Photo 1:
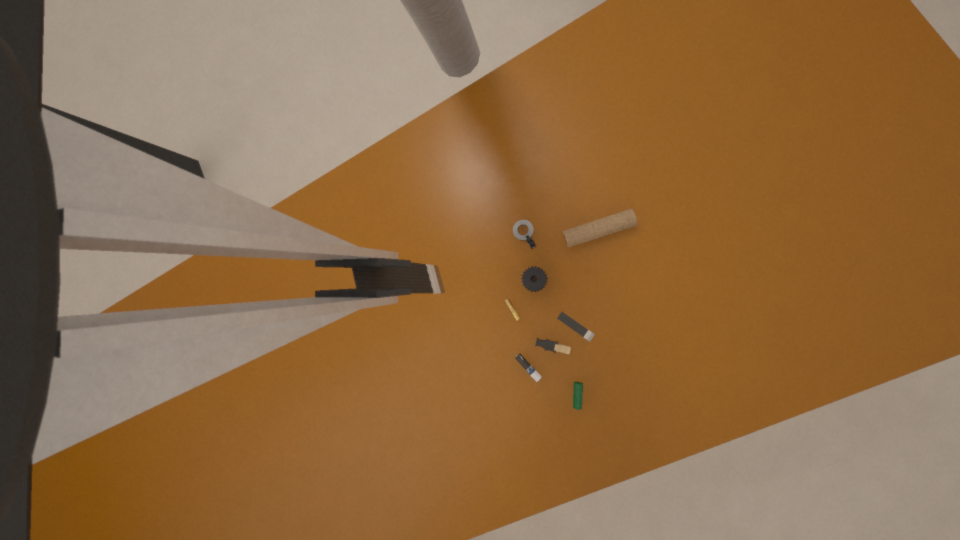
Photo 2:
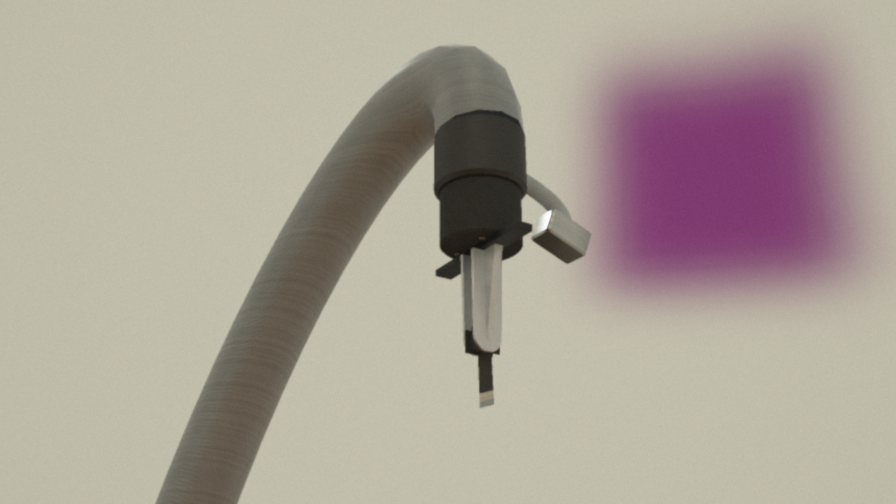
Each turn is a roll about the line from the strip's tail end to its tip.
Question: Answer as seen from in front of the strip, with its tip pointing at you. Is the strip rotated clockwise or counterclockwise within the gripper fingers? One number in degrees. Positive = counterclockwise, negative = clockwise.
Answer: -18
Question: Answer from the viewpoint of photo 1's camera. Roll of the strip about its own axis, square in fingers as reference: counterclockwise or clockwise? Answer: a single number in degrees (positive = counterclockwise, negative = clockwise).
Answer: 18
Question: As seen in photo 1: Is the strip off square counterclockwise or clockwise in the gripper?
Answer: counterclockwise
